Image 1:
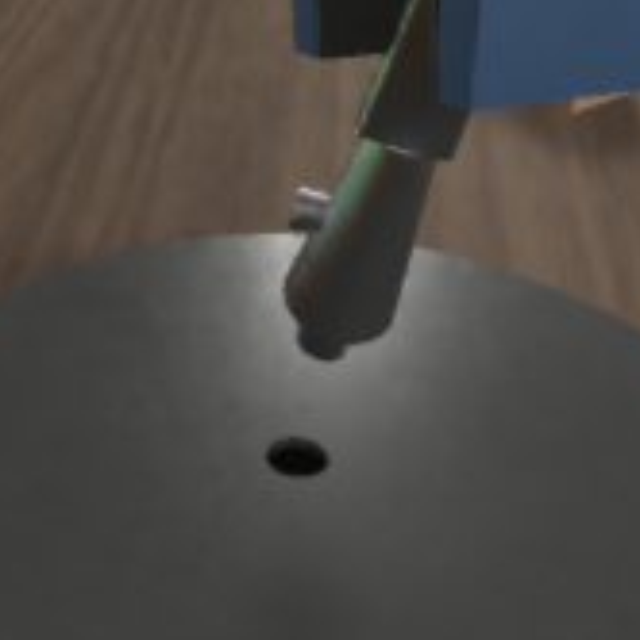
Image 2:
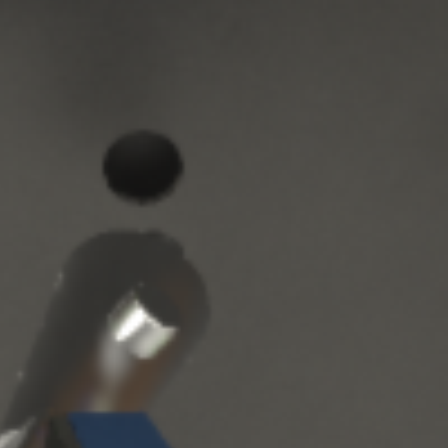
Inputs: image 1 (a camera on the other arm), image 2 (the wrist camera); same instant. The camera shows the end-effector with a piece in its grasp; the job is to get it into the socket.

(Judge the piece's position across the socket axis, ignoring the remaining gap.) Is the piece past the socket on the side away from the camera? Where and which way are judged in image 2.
Yes
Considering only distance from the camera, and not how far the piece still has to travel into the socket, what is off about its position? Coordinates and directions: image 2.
It is too far from the camera
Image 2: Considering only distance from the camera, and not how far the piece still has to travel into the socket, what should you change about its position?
Move it closer to the camera
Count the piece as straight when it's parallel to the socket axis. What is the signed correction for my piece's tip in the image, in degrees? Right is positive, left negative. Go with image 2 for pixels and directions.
-18°
